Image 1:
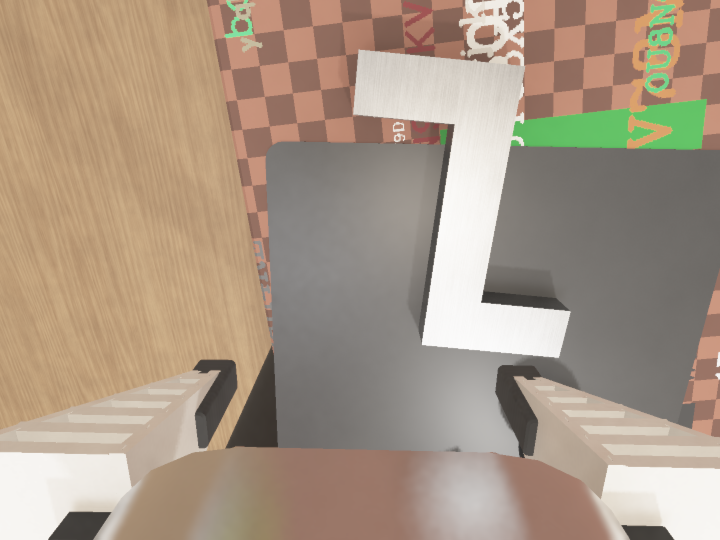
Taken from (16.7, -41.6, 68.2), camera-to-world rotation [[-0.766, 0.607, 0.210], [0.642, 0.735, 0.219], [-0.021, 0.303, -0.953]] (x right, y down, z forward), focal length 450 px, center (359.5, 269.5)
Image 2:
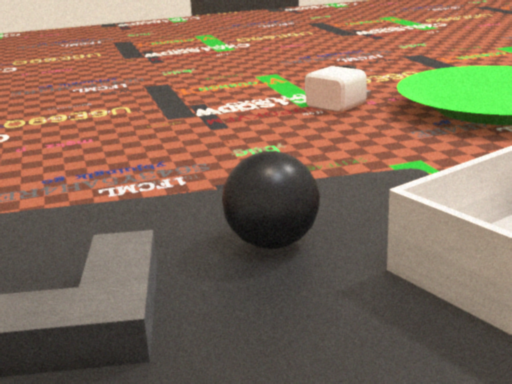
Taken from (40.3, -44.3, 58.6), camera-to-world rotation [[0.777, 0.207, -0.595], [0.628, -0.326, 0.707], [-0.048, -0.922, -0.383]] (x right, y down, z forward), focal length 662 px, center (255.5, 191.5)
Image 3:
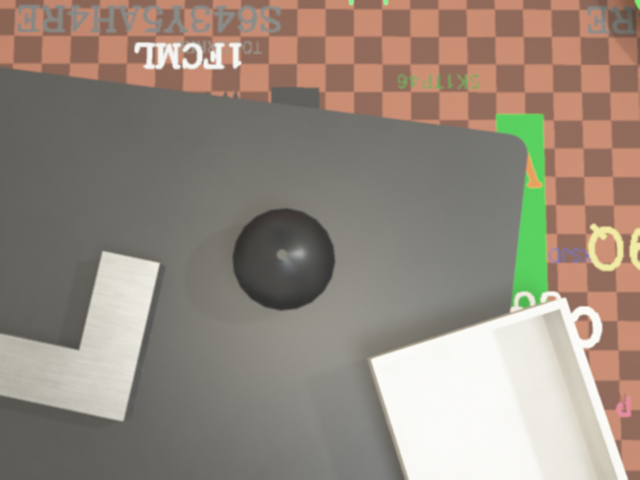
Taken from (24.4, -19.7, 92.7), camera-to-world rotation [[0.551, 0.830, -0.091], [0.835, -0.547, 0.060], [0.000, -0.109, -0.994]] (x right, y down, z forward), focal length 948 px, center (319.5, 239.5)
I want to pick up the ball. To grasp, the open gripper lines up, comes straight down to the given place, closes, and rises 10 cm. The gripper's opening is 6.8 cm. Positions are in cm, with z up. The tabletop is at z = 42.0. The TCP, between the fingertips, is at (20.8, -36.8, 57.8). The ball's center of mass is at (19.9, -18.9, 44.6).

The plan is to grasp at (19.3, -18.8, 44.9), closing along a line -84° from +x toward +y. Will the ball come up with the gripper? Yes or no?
Yes
